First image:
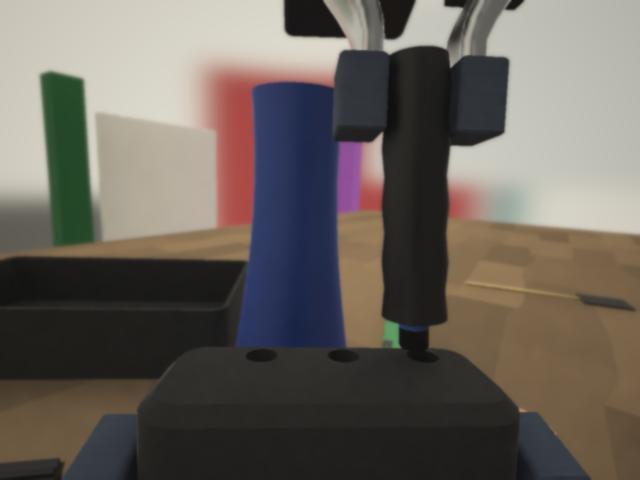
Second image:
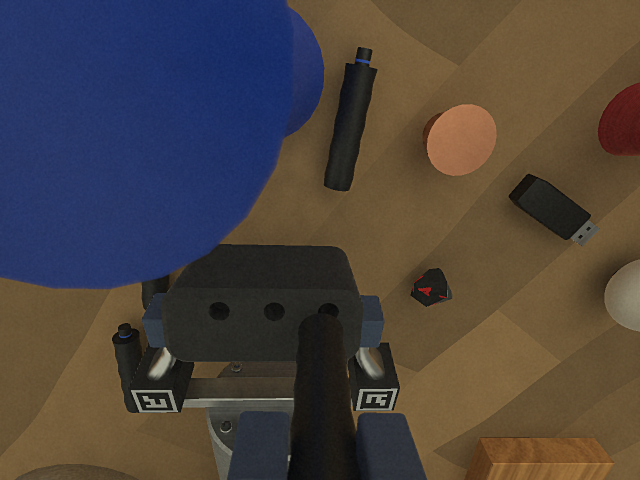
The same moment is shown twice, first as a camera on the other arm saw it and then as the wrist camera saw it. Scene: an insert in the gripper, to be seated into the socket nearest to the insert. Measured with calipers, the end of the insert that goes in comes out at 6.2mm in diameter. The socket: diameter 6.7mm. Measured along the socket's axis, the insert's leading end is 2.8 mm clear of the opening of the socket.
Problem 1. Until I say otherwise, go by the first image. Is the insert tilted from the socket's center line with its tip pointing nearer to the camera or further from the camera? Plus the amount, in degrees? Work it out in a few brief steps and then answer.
If it were straight, the insert would be seen about 70° from end-on
It's seen about 69° from end-on
Its back end leans 70 - 69 = 1° nearer to the camera, so its tip points further from the camera
So: further, 1°
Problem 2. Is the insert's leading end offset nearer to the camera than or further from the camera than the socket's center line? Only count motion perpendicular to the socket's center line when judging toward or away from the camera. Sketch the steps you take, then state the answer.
The first image: tip at [413, 345], socket at [422, 356]
The second image: tip at [320, 320], socket at [328, 312]
Let g be the gap along the axis, d the offset away from the first image's camera, and s the offset to the right in the first image
s ≈ -1.9 mm
In the first image it looks 1.8 mm out along the axis: 0.93 g + 0.37 d = 1.8
In the second image it looks 2.3 mm out along the axis: 0.52 g - 0.74 d + 0.43 s = 2.3
Solving: g = 2.8 mm, d = -2.2 mm
So: nearer
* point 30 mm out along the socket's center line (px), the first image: [429, 217]
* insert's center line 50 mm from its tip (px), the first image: [415, 104]
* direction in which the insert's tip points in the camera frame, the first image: [0.01, 1.00, 0.08]
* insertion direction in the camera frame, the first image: [-0.03, 1.00, 0.07]
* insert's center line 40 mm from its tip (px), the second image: [322, 427]
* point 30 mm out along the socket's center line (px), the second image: [337, 377]
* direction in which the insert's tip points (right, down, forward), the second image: [0.00, -0.33, 0.94]
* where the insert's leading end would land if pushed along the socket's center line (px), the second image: [320, 316]
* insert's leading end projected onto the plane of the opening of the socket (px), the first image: [413, 358]
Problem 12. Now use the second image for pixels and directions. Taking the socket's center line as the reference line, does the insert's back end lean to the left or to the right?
left
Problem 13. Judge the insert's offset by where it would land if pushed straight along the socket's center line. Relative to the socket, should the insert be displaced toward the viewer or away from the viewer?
Toward the viewer
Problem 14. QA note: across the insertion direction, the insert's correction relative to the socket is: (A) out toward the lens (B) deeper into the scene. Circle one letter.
A
